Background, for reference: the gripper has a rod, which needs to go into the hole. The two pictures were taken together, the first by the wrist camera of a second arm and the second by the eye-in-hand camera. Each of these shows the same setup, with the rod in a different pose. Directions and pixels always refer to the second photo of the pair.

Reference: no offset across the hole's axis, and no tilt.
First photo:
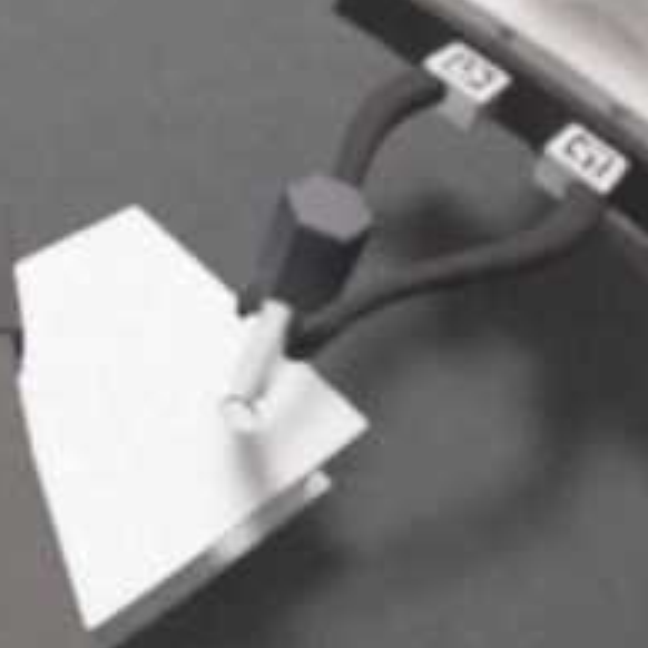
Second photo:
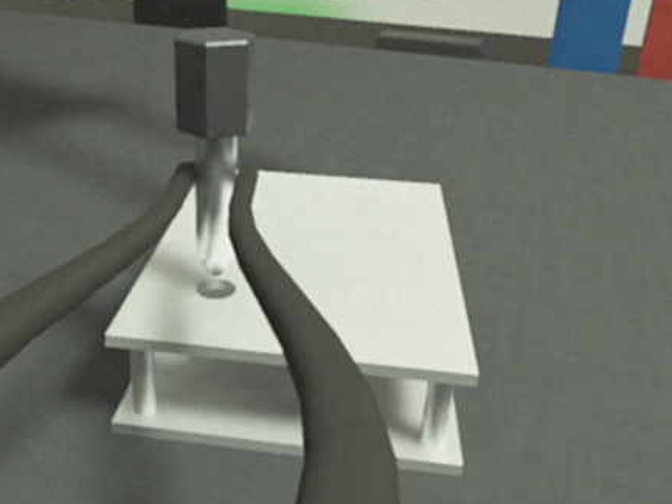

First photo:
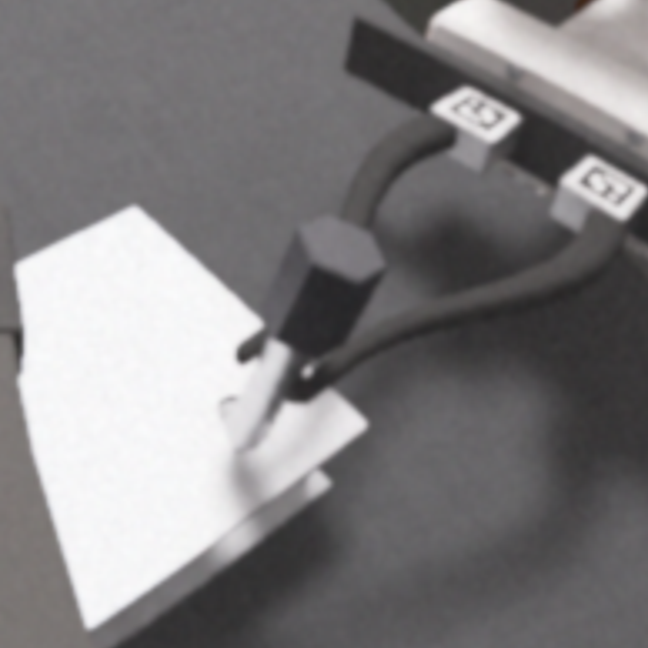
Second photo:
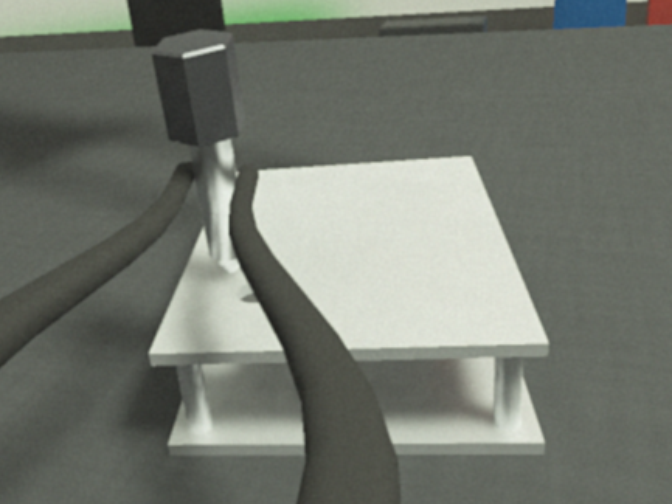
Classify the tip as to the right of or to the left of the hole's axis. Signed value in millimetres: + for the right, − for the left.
-5

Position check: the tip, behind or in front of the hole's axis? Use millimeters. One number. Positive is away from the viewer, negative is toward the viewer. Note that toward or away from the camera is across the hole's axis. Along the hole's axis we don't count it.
9

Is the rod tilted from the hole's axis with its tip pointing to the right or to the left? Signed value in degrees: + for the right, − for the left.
1

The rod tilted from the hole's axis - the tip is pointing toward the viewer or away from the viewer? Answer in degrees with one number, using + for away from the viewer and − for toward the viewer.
6

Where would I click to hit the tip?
(231, 269)

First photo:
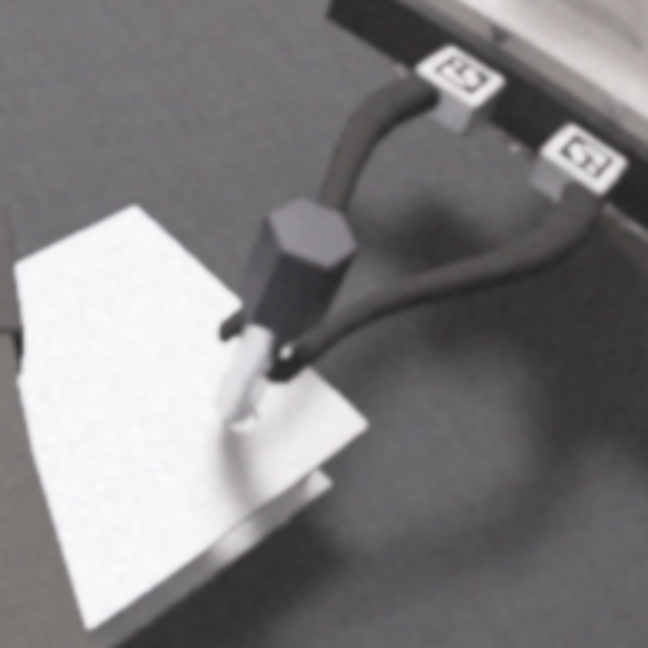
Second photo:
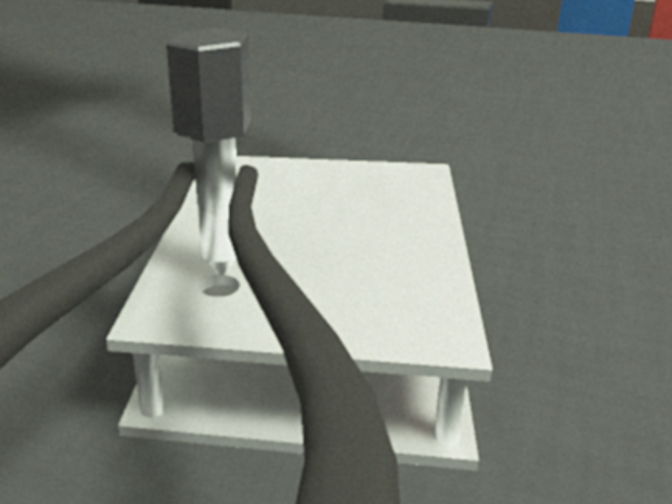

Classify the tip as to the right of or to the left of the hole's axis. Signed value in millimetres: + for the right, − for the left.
0

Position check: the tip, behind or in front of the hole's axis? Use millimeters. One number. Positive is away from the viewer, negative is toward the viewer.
4

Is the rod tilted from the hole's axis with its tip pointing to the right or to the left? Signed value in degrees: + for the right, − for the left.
0

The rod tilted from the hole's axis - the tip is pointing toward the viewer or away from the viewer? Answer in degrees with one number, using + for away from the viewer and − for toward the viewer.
0

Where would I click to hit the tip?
(221, 271)

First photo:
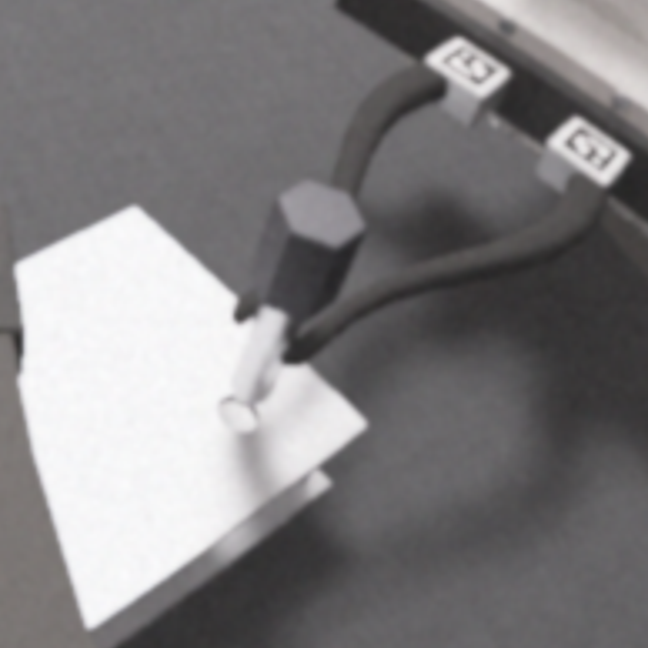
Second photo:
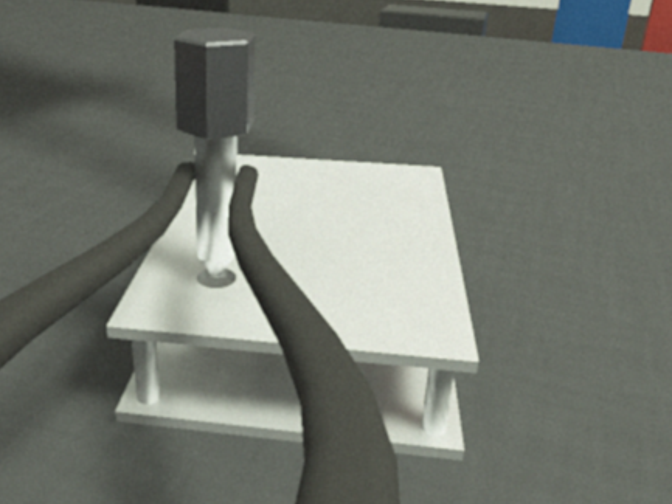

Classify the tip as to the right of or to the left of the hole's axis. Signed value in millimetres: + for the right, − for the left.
0

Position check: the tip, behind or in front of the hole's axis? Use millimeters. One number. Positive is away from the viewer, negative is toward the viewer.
-1

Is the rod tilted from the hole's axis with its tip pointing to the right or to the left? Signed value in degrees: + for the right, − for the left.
-1

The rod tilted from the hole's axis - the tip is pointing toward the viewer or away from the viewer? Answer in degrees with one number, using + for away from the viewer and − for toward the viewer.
-2

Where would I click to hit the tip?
(216, 273)

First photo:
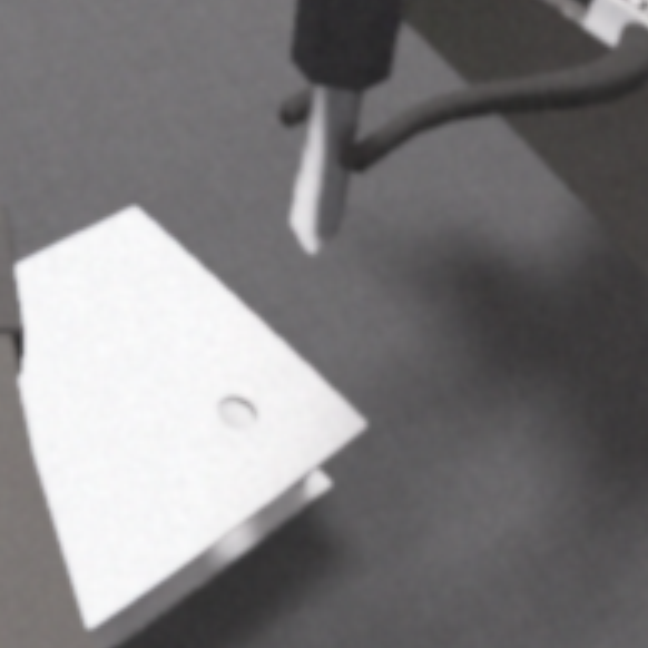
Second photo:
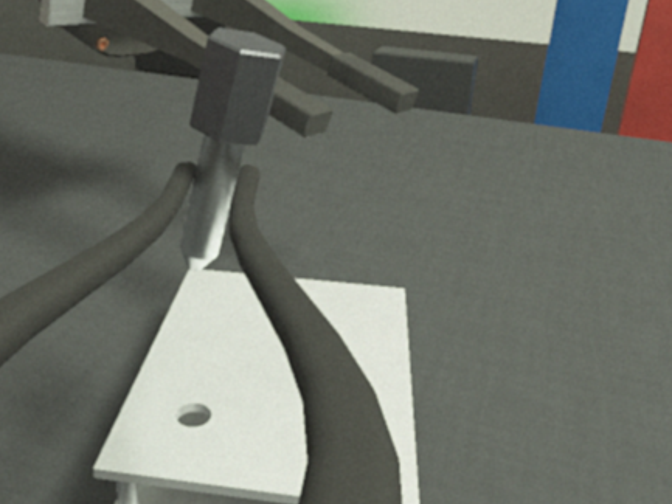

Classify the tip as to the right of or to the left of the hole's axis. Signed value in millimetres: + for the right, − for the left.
1

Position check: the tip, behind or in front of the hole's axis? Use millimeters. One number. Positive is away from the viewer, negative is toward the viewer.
-3

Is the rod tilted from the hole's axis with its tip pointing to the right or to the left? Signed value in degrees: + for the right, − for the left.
-12

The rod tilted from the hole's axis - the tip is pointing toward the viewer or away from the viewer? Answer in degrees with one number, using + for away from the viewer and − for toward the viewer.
4

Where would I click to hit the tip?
(193, 268)

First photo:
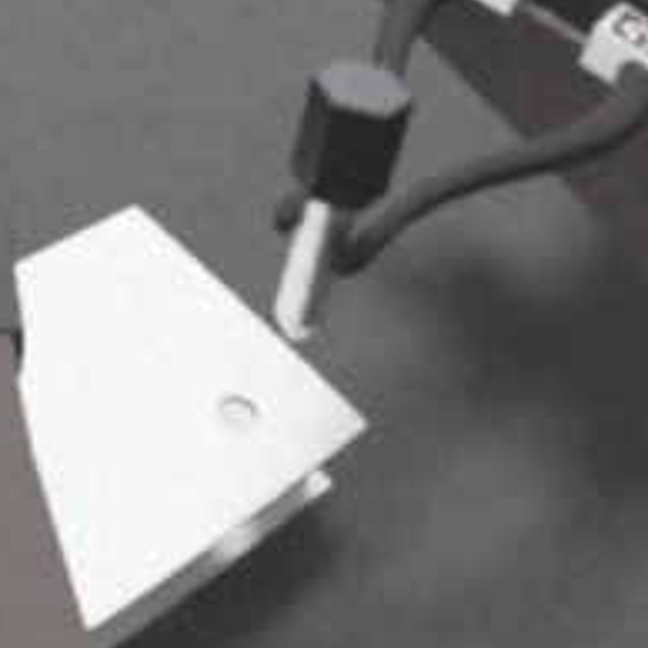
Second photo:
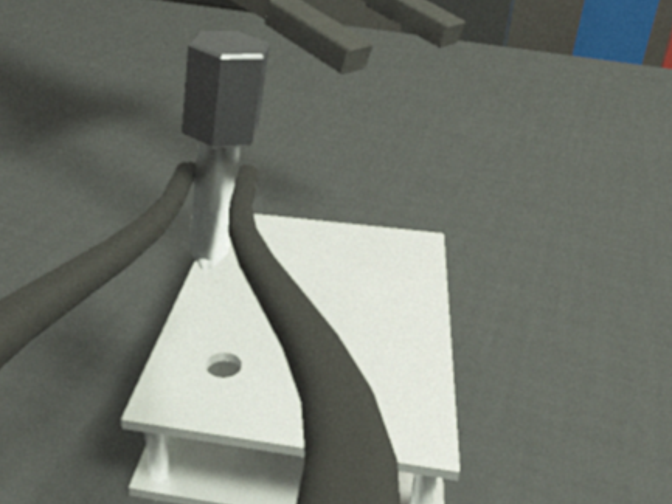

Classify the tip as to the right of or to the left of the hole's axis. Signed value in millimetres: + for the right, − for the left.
-3

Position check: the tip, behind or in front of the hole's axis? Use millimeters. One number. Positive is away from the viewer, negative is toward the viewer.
1

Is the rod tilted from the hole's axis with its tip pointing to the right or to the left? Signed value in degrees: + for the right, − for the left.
-6

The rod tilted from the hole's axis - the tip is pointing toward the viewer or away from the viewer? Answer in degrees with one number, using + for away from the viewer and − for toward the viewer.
1

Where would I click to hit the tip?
(206, 268)
